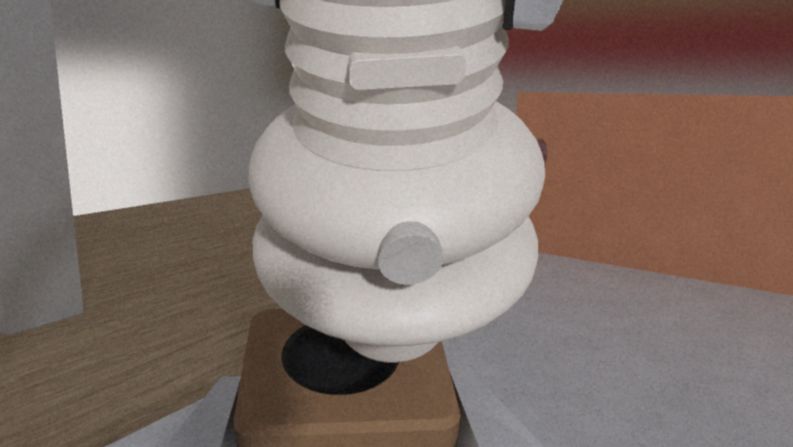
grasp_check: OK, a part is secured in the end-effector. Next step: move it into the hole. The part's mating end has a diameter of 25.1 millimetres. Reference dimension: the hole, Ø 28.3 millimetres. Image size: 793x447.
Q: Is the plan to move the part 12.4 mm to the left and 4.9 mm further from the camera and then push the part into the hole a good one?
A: Not yet. Swing the part's back end 8° further from the camera, pivoting on its leading end. Then make that move, and slide it straight in.
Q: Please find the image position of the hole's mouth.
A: [340, 352]
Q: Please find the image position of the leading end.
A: [391, 323]
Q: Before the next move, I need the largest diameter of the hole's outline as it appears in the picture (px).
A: 111 px
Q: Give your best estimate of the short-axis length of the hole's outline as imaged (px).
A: 73 px
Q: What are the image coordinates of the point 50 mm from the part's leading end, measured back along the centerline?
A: [393, 129]
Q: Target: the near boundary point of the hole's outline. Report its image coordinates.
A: [339, 392]
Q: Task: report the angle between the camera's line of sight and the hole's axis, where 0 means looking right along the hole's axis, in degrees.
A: 49°
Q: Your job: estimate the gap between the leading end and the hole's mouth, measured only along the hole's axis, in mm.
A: 13.2 mm
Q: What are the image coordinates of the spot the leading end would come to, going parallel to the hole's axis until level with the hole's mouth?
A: [390, 365]
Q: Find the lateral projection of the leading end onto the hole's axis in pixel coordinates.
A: [338, 310]
